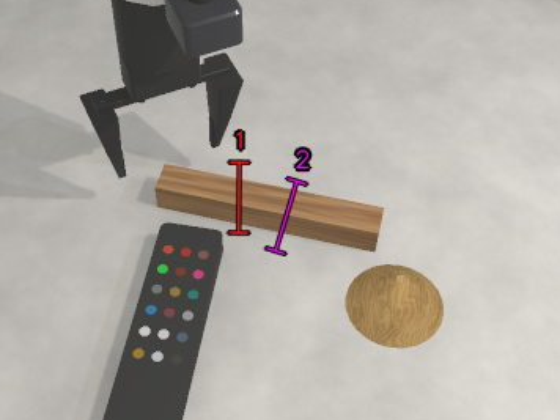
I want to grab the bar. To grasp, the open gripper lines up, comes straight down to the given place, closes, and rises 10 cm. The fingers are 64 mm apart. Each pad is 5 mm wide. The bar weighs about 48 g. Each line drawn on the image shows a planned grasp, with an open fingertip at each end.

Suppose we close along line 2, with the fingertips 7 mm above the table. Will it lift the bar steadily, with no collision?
Yes.
